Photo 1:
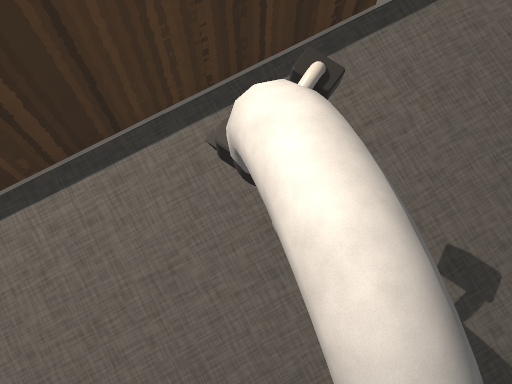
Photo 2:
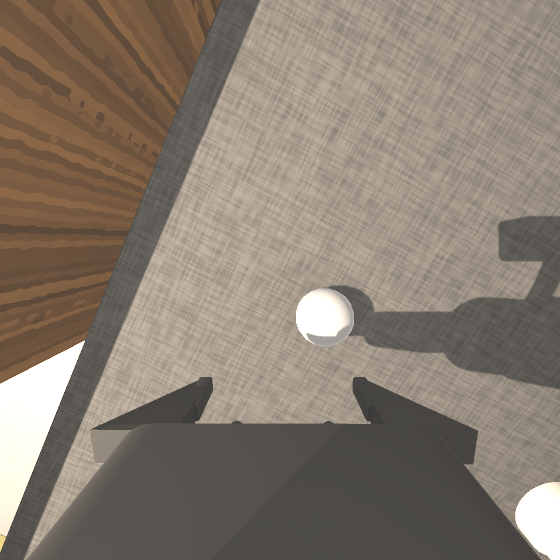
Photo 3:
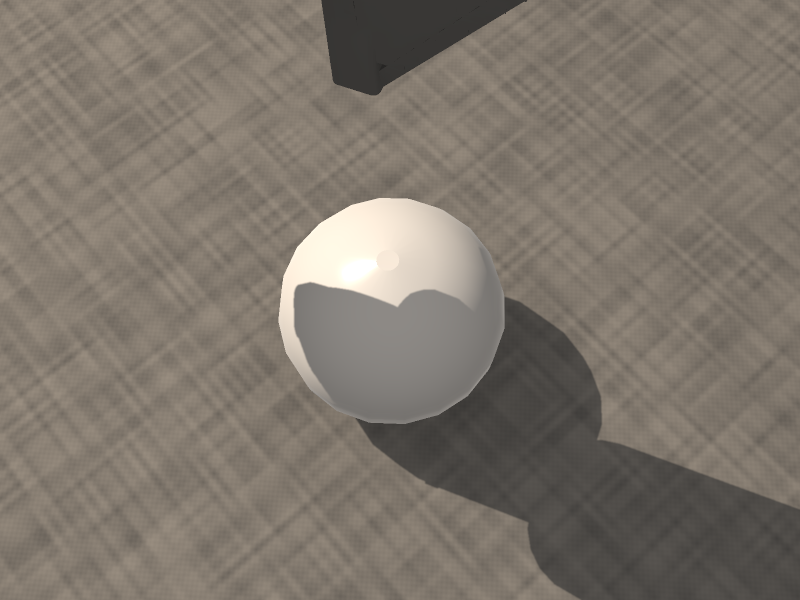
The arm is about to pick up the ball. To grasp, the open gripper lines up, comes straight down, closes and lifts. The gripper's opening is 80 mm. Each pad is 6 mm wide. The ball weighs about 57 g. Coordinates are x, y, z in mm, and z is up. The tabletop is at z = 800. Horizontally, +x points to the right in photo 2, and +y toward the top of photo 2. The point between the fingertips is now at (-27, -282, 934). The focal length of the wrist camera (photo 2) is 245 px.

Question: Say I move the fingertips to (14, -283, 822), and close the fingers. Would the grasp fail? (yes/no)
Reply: no

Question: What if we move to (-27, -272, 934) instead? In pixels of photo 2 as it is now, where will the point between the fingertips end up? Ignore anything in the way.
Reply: (282, 367)

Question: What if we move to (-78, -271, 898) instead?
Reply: (210, 340)

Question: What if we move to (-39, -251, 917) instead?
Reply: (264, 322)

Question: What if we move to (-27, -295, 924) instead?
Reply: (282, 394)
